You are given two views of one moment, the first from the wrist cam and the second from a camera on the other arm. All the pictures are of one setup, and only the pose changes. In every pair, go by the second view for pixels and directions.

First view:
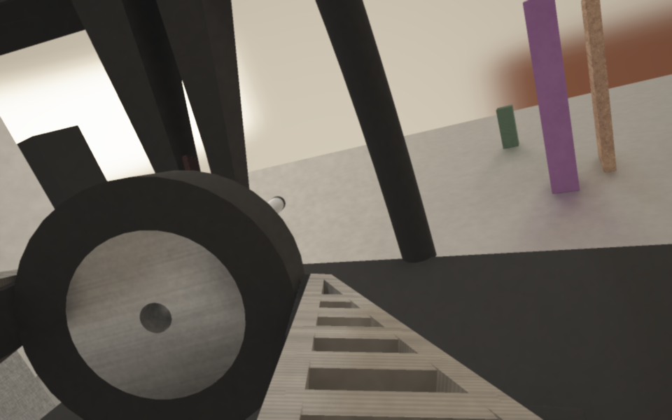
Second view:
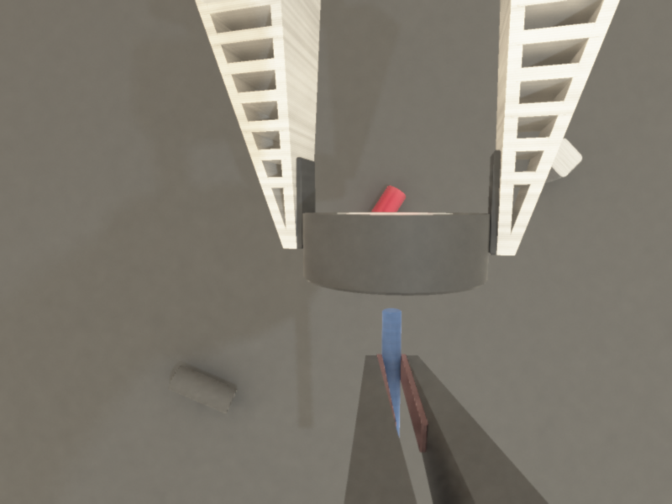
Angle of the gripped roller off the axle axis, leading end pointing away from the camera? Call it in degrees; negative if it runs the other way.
0
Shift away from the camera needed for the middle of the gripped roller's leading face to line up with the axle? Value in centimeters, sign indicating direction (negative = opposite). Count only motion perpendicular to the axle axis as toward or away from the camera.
0.0
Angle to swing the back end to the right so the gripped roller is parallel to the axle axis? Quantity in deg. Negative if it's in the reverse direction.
0
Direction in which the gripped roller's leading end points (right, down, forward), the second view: [0.00, 0.99, 0.11]

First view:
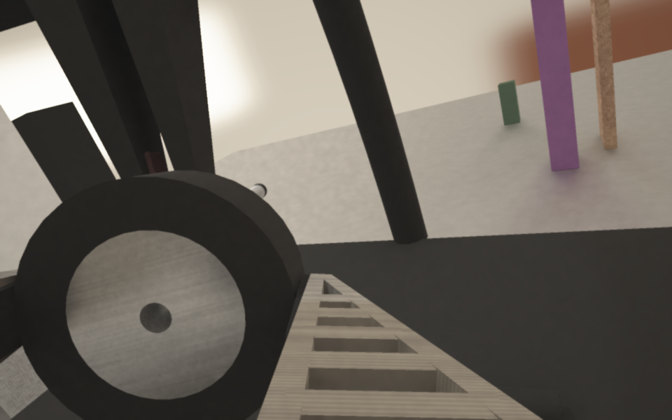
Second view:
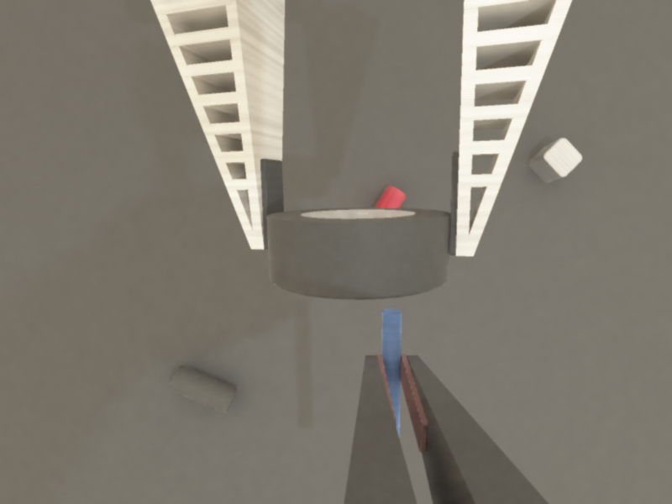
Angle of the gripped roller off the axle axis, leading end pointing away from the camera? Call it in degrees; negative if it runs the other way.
3
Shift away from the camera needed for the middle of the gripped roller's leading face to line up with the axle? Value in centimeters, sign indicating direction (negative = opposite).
-0.1
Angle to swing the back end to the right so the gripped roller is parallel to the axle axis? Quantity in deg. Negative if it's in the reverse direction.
1
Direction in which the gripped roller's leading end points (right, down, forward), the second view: [0.02, 0.99, 0.17]

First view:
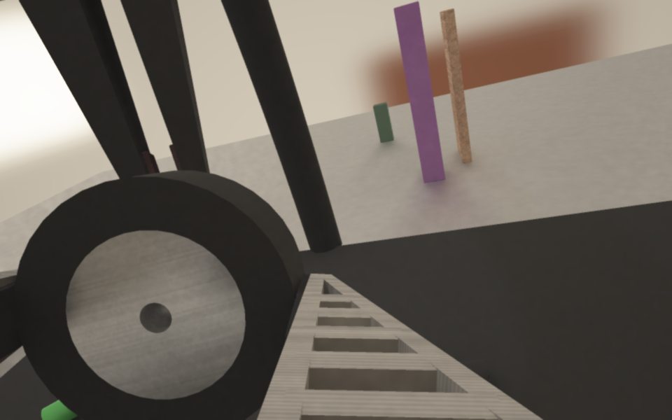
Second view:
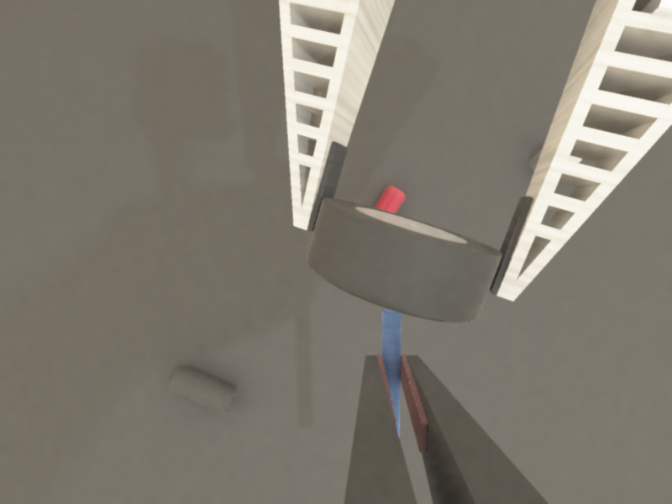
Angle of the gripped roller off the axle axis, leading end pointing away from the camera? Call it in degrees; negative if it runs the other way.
3
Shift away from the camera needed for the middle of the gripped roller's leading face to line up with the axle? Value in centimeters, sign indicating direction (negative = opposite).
-0.1
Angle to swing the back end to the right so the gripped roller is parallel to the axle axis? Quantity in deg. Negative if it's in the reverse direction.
-17
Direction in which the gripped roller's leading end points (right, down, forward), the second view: [-0.28, 0.94, 0.20]

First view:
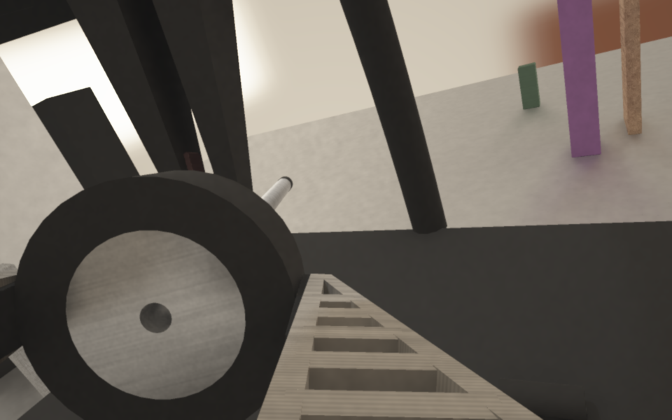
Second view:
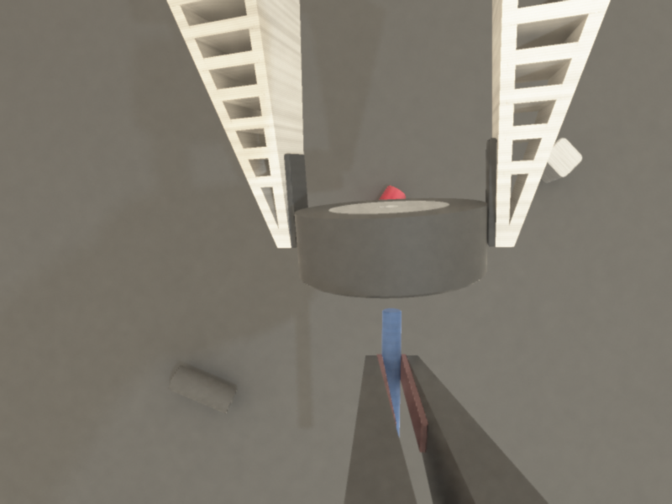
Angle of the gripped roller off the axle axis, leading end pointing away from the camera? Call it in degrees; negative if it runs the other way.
5
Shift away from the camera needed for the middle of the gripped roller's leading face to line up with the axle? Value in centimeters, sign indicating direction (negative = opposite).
0.2
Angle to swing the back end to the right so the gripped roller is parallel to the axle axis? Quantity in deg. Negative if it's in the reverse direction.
3
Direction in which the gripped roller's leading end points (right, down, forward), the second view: [0.06, 0.98, 0.19]

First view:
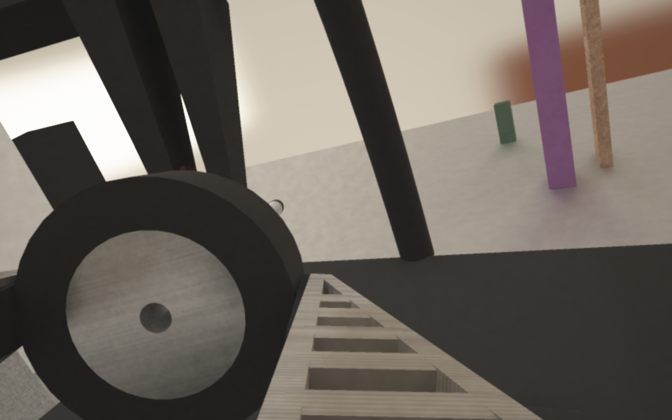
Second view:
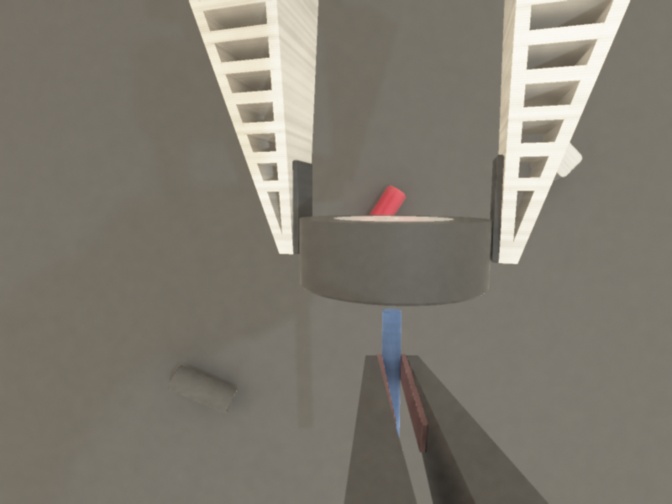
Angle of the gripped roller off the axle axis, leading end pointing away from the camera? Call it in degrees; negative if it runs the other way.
1
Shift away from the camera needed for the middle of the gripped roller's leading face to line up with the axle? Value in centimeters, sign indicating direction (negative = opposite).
0.4
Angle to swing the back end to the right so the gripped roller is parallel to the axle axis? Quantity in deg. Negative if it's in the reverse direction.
0
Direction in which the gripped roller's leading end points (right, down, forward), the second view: [0.00, 0.99, 0.12]

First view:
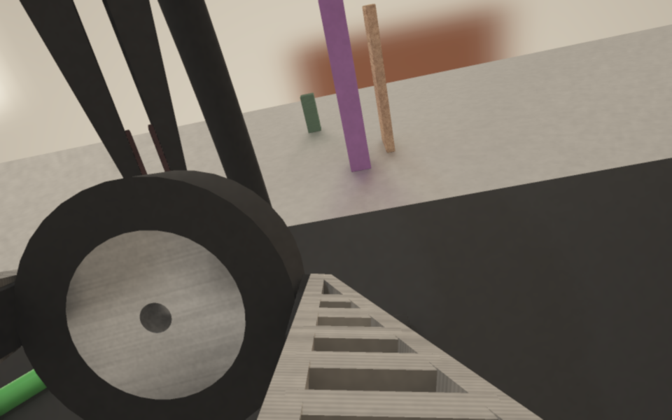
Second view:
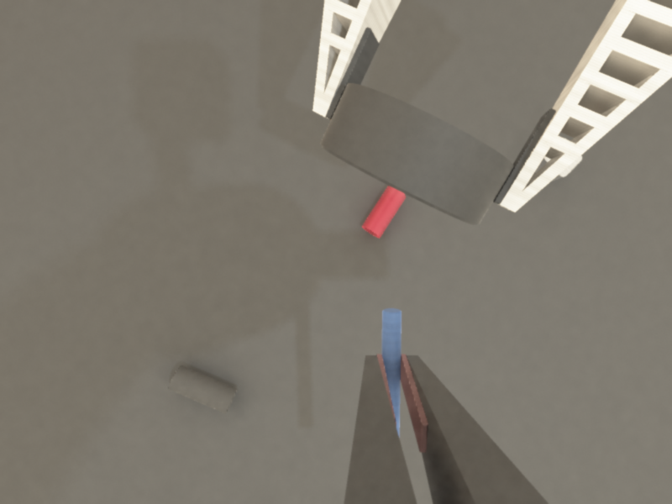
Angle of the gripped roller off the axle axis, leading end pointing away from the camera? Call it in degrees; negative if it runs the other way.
6
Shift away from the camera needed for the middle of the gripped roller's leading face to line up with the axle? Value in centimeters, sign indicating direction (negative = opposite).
-0.6
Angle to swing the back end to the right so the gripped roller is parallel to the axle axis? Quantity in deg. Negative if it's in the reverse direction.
-27
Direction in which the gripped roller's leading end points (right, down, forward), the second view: [-0.44, 0.86, 0.25]
